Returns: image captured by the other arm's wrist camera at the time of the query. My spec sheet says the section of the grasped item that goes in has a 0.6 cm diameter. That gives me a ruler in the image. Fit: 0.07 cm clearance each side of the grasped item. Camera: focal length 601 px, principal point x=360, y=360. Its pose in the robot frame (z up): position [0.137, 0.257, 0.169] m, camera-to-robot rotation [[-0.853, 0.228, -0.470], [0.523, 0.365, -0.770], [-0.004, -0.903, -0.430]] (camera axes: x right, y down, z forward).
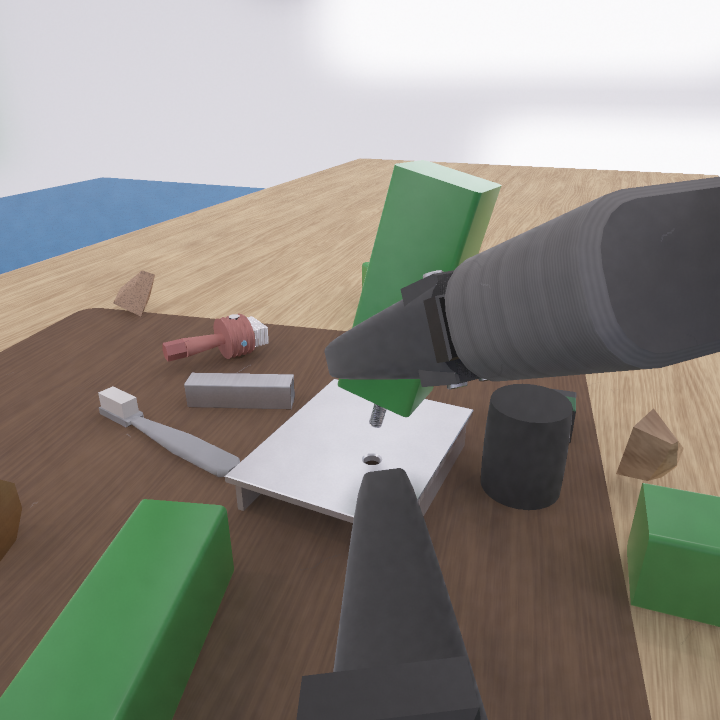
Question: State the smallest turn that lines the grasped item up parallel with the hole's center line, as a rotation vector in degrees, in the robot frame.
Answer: [9, 10, 0]
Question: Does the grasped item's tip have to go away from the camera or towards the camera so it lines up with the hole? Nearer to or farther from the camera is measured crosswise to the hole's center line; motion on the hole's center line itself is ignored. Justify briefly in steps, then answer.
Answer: Bottom at x=375, y=424, hole at x=372, y=459
Gap along the axis ≈ 11.5 mm
Pushed straight in, it lands at x=375, y=446
Its miss has a component of 12.7 px away from the camera
Scale that way ≈ 1.31 px/mm
Offset = 12.7 / 1.31 = 9.7 mm
So: towards
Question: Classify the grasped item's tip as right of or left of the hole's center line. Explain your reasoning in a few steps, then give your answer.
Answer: Bottom at x=375, y=424, hole at x=372, y=459
Gap along the axis ≈ 11.5 mm
Pushed straight in, it lands at x=375, y=446
Its miss has a component of 2.9 px right
Scale that way ≈ 2.3 px/mm
Offset = 2.9 / 2.3 = 1.3 mm
So: right
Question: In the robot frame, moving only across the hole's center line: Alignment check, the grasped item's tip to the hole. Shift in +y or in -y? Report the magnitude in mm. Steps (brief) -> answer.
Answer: Move right ≈ -1.3 mm, along [-0.84, 0.54, 0.00]
Move away from the camera ≈ -9.7 mm, along [-0.54, -0.84, 0.00]
y: -1.3 × 0.54 + -9.7 × -0.84 = 7.4 mm
So: +y, 7.4 mm
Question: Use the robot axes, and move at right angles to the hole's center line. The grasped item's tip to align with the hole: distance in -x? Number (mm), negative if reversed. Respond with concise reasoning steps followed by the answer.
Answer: Move right ≈ -1.3 mm, along [-0.84, 0.54, 0.00]
Move away from the camera ≈ -9.7 mm, along [-0.54, -0.84, 0.00]
x: -1.3 × -0.84 + -9.7 × -0.54 = 6.3 mm
So: -6.3
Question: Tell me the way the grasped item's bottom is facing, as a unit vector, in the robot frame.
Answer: [0.18, -0.16, -0.97]
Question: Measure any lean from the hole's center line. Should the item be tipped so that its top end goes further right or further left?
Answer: left
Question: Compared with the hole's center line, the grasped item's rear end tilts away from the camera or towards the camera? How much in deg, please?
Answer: towards, 2 degrees
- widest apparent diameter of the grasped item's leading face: 13 px
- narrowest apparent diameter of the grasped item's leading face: 7 px
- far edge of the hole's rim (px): x=372, y=454
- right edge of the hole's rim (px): x=380, y=459
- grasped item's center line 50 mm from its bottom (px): x=405, y=322
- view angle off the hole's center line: 55 degrees
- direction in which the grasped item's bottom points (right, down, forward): [-0.23, 0.86, 0.45]
